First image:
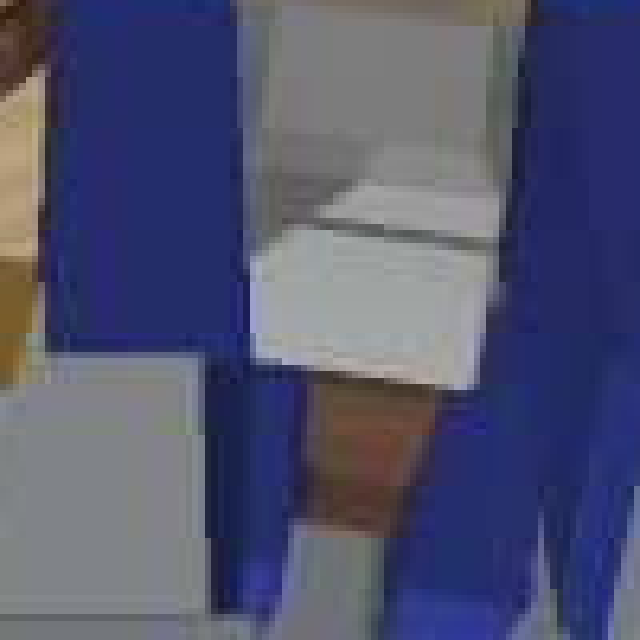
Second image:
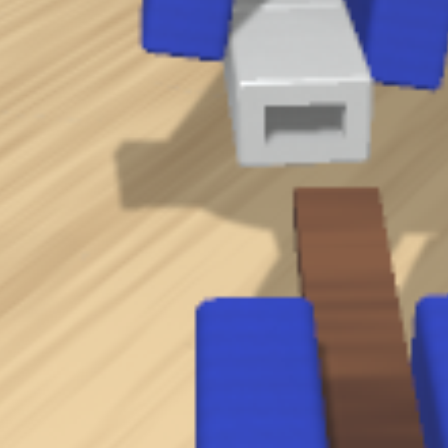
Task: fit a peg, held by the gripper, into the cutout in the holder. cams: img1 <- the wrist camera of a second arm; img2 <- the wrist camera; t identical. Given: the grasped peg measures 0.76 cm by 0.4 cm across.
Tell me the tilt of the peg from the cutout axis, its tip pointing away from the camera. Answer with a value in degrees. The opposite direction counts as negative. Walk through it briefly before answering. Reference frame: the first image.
Tip at (380, 359)
30 mm back along its center line: (349, 472)
If it were straight, that would be at (365, 532)
The difference has a component of 56.4 px away from the camera
At about 14.03 px/mm, that's 56.4 / 14.03 = 4.0 mm
Its tail end leans asin(4.0 / 30) = 8° that way, so its tip points toward the camera
Answer: -8
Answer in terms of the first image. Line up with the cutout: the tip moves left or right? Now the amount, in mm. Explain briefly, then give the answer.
Tip at (380, 359), cutout at (362, 294)
Gap along the axis ≈ 12.4 mm
Pushed straight in, it lands at (388, 269)
Its miss has a component of 24.3 px right
Scale that way ≈ 17.89 px/mm
Offset = 24.3 / 17.89 = 1.4 mm
Answer: Left, 1.4 mm
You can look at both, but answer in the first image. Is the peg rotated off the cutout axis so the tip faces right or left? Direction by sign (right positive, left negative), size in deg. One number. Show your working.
Tip at (380, 359)
30 mm back along its center line: (349, 472)
If it were straight, that would be at (365, 532)
The difference has a component of 19.9 px left
At about 14.1 px/mm, that's 19.9 / 14.1 = 1.4 mm
Its tail end leans asin(1.4 / 30) = 3° that way, so its tip points right
Answer: 3
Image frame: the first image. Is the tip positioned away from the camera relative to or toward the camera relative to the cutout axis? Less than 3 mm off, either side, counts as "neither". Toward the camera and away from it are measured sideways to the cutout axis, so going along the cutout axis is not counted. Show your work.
The first image: tip at (380, 359), cutout at (362, 294)
The second image: tip at (335, 204), cutout at (305, 123)
Let g be the gap along the axis, d the offset away from the first image's camera, and s the offset to the right in the first image
s ≈ 1.4 mm
In the first image it looks 3.7 mm out along the axis: 0.42 g - 0.91 d + 0.01 s = 3.7
In the second image it looks 7.8 mm out along the axis: 0.49 g + 0.84 d + 0.22 s = 7.8
Solving: g = 12.4 mm, d = 1.7 mm
Answer: neither
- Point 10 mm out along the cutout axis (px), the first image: (357, 366)
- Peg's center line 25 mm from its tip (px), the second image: (363, 413)
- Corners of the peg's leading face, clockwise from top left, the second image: (294, 187), (378, 186), (376, 220), (293, 221)
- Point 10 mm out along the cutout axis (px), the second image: (318, 175)
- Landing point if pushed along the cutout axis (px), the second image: (318, 138)
